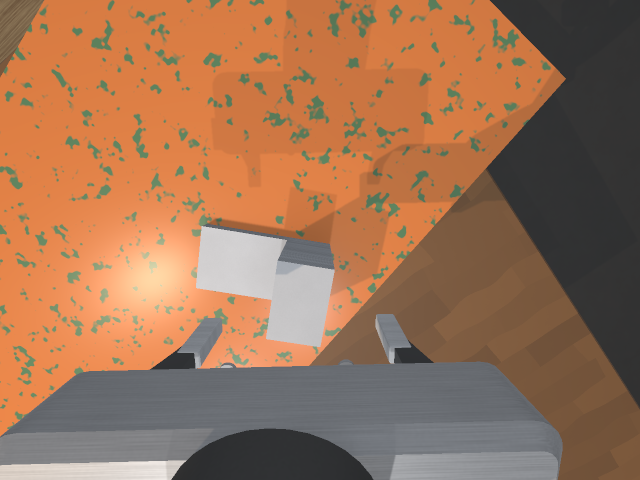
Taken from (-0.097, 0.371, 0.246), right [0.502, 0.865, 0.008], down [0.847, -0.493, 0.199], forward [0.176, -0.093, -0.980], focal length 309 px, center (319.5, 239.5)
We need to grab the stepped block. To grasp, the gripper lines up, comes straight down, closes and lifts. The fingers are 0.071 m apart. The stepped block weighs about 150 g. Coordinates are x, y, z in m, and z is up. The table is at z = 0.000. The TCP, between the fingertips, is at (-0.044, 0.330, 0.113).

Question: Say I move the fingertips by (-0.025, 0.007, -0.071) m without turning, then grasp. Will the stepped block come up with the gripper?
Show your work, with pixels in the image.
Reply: Open fingertips: (242, 240) and (348, 238)
Their height above the table: 0.042 m
Way in: clear.
Between the pads: nothing. They close 0.004 m to the side of it.
Answer: No

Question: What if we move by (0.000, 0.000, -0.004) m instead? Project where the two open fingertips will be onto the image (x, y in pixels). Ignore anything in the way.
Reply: (224, 321) and (374, 317)

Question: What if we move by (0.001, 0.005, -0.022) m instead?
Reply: (244, 303) and (377, 300)

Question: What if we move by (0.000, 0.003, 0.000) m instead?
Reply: (227, 322) and (380, 318)

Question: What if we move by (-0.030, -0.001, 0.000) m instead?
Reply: (182, 272) and (341, 268)
